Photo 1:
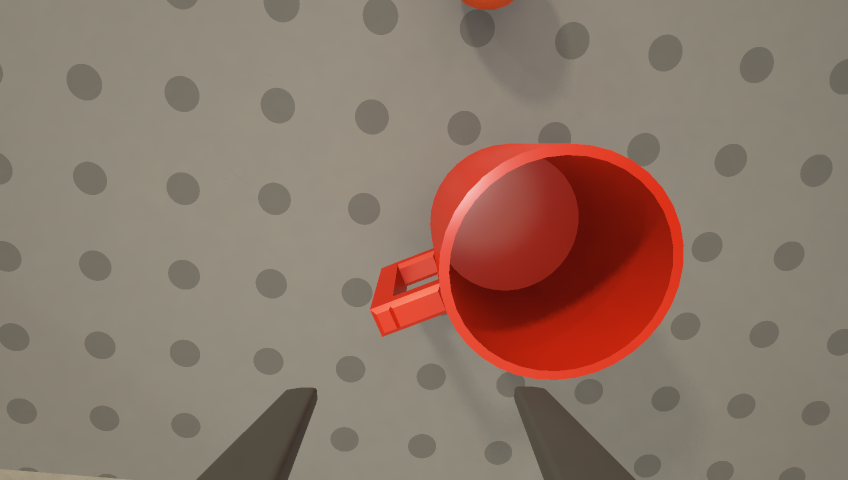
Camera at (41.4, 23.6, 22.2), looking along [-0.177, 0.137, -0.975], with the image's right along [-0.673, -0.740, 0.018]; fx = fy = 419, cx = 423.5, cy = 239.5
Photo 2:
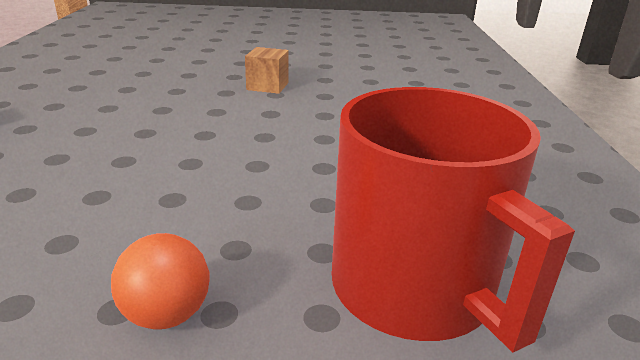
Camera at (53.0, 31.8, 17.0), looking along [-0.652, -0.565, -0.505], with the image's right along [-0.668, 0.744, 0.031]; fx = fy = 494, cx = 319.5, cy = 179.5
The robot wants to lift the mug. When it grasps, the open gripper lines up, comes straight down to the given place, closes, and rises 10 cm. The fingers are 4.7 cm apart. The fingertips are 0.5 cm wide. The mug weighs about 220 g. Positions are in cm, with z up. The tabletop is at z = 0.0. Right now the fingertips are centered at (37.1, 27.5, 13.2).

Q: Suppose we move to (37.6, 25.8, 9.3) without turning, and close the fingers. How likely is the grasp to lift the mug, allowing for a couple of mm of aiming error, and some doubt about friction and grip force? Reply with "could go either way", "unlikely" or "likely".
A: unlikely

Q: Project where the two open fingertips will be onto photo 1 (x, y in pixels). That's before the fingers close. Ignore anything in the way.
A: (372, 278) and (518, 278)

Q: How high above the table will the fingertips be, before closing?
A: 9.3 cm

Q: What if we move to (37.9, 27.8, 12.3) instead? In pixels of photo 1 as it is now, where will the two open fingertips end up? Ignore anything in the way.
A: (295, 361) and (478, 360)

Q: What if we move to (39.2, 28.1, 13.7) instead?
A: (224, 362) and (438, 361)
